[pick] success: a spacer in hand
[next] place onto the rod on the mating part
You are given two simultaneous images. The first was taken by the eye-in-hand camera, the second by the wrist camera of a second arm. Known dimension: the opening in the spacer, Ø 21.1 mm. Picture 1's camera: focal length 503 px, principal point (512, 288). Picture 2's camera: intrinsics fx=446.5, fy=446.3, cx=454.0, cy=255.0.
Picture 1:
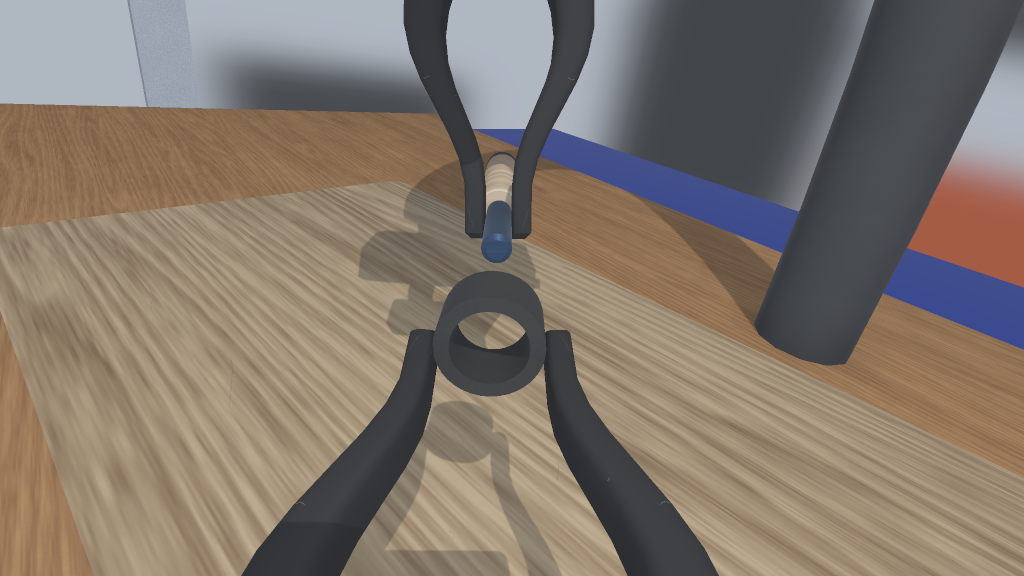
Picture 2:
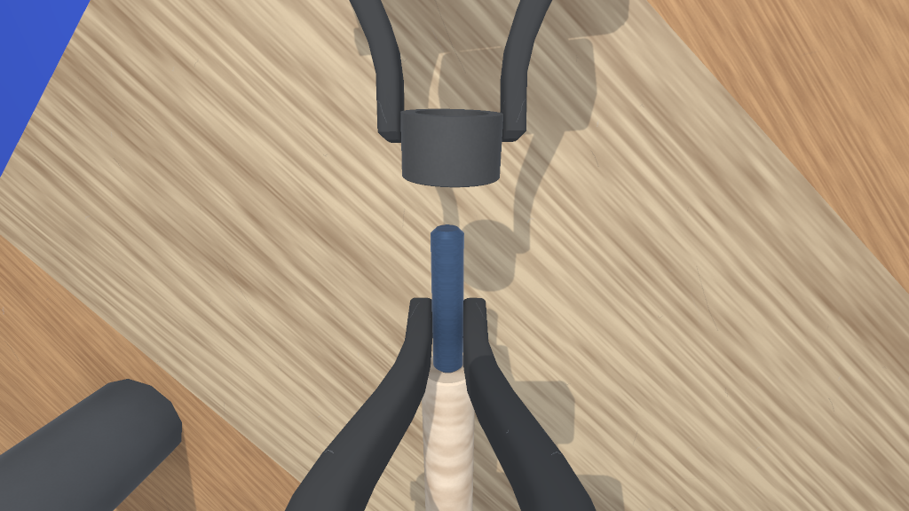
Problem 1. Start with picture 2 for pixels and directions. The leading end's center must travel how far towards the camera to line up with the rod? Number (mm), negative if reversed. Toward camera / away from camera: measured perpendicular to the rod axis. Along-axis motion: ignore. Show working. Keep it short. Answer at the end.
Picture 2: leading end at (451, 176), rod at (447, 228)
Picture 1: leading end at (492, 317), rod at (496, 250)
Let g be the gap along the axis, d the offset away from picture 2's camera, and s the offset to the right in picture 2
s ≈ 1.2 mm
In picture 2 it looks 15.5 mm out along the axis: 0.95 g + 0.32 d = 15.5
In picture 1 it looks 19.4 mm out along the axis: 0.32 g + 0.94 d + 0.09 s = 19.4
Solving: g = 10.6 mm, d = 16.9 mm
So: 16.9
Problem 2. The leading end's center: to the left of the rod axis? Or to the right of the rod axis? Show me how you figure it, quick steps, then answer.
Leading end at (451, 176), rod at (447, 228)
Gap along the axis ≈ 10.7 mm
Pushed straight on, it lands at (451, 210)
Its miss has a component of 4.0 px to the right
Scale that way ≈ 3.44 px/mm
Offset = 4.0 / 3.44 = 1.2 mm
So: Right
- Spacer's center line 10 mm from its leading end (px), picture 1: (491, 333)
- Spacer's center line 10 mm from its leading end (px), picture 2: (451, 142)
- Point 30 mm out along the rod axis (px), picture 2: (446, 113)
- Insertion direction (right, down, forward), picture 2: [0.00, 0.93, 0.38]
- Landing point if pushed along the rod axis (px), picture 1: (493, 302)
